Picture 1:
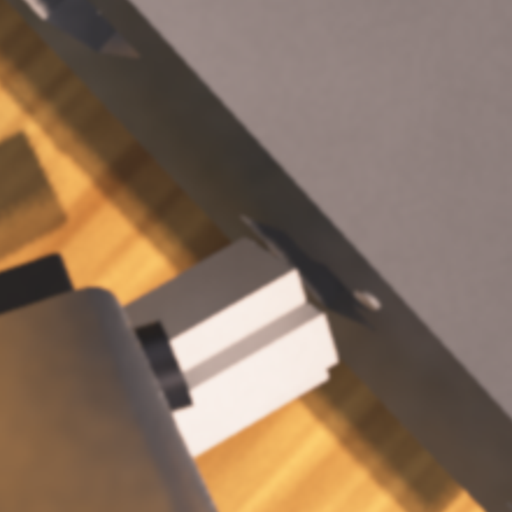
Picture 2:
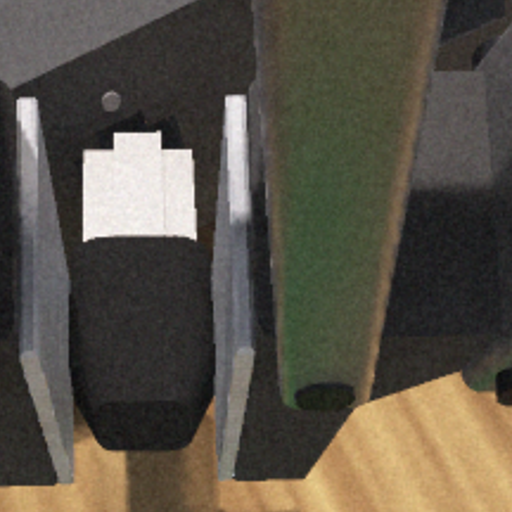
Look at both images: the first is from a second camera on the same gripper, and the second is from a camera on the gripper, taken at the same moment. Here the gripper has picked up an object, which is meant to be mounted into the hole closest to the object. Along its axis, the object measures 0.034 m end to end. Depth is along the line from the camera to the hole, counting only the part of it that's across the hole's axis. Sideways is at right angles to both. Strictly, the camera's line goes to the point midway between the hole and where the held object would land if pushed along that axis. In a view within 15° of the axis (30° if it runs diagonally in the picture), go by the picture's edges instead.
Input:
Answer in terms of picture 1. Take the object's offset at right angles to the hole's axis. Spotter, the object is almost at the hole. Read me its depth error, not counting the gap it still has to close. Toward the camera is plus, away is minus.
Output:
+1 mm
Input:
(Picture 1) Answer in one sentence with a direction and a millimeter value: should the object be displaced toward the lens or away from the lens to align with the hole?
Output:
It should be displaced 1 mm away from the lens.
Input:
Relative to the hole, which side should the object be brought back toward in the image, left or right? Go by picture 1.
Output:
Left
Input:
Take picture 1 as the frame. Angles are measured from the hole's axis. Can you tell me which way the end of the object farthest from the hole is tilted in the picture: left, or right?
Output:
Left
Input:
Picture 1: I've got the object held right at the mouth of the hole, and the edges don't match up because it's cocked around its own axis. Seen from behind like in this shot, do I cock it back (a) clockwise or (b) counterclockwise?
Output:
b
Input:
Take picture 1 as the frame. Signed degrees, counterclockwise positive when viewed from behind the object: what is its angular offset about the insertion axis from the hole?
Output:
-14
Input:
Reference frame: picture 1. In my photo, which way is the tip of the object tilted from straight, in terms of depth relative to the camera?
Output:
Away from the camera
